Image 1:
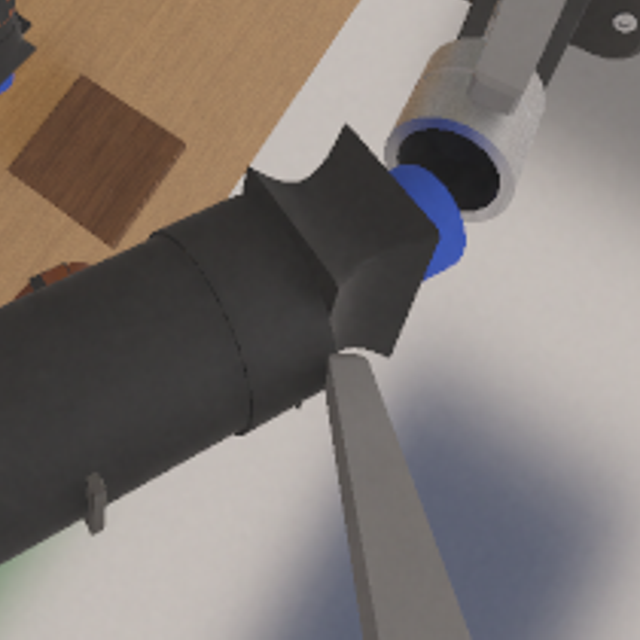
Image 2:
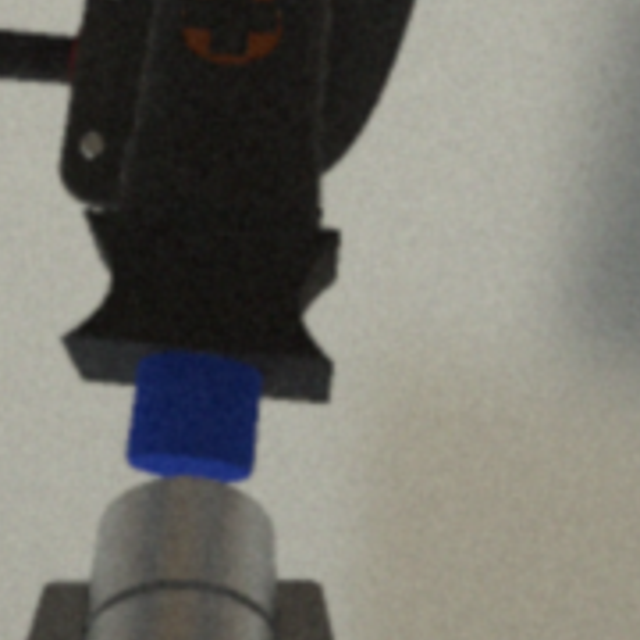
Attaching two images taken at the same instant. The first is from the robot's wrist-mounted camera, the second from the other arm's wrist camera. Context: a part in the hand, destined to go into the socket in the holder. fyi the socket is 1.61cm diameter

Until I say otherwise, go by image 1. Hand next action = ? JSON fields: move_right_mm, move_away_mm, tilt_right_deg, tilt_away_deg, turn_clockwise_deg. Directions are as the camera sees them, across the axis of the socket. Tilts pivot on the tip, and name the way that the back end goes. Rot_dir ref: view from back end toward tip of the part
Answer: {"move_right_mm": 0.0, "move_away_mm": 0.0, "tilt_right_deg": 31, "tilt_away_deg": -7, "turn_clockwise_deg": 0}
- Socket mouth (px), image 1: (447,170)
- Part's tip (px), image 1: (429,212)
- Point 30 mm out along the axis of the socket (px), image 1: (385,311)
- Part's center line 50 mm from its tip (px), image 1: (135,360)
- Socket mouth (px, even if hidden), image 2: (185,539)
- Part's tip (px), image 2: (188,469)
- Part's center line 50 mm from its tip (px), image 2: (231,102)
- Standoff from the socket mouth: 10.0 mm
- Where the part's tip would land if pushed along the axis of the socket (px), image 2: (185,540)
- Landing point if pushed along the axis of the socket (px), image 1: (447,170)
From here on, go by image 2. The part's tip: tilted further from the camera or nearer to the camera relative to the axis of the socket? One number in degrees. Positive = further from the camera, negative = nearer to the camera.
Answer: 31
